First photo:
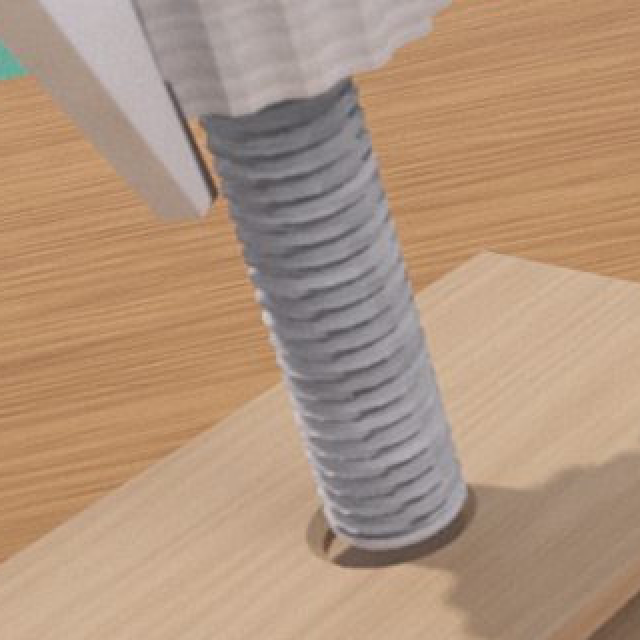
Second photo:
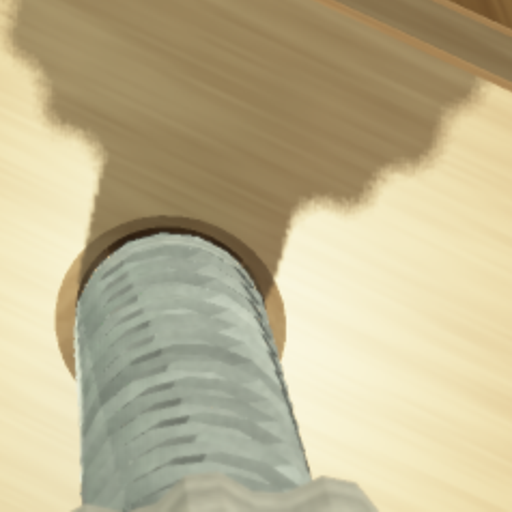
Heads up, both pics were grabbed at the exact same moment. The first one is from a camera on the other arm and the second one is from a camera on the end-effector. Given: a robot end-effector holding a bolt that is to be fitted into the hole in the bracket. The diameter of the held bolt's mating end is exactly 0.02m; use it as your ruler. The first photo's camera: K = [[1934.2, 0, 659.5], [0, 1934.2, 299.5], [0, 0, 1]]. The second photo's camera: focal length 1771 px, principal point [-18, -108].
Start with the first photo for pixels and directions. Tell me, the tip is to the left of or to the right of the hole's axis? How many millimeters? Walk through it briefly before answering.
Tip at [398, 506], hole at [391, 518]
Gap along the axis ≈ 1.9 mm
Pushed straight in, it lands at [401, 518]
Its miss has a component of 9.4 px to the right
Scale that way ≈ 7.25 px/mm
Offset = 9.4 / 7.25 = 1.3 mm
So: Right, 1.3 mm
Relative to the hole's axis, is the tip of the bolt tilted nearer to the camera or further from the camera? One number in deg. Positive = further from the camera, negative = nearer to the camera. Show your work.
If it were straight, the bolt would be seen about 59° from end-on
It's seen about 54° from end-on
Its back end leans 59 - 54 = 5° nearer to the camera, so its tip points further from the camera
So: 5
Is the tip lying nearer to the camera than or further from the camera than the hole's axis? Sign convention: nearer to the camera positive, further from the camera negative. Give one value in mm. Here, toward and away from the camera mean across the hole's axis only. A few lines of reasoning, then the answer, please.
The first photo: tip at [398, 506], hole at [391, 518]
The second photo: tip at [169, 319], hole at [169, 324]
Let g be the gap along the axis, d the offset away from the first photo's camera, and s the offset to the right in the first photo
s ≈ 1.3 mm
In the first photo it looks 1.3 mm out along the axis: 0.85 g + 0.52 d = 1.3
In the second photo it looks -0.1 mm across the axis (right is positive): -0.87 d - 0.49 s = -0.1
Solving: g = 1.9 mm, d = -0.6 mm
So: 0.6
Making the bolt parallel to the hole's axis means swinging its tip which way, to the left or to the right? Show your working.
Tip at [398, 506]
50 mm back along its center line: [306, 197]
If it were straight, that would be at [321, 179]
The difference has a component of 18.4 px to the left
At about 8.02 px/mm, that's 18.4 / 8.02 = 2.3 mm
Its back end leans asin(2.3 / 50) = 3° that way, so its tip points to the right
So: Left
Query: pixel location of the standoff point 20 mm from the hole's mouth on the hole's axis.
[362, 395]
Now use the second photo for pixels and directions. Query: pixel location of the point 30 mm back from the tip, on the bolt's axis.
[192, 466]
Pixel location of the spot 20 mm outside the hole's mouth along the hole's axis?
[163, 415]
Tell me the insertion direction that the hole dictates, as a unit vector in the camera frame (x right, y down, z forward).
[0.13, -0.19, 0.97]
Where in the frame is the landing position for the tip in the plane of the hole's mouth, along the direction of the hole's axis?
[169, 311]
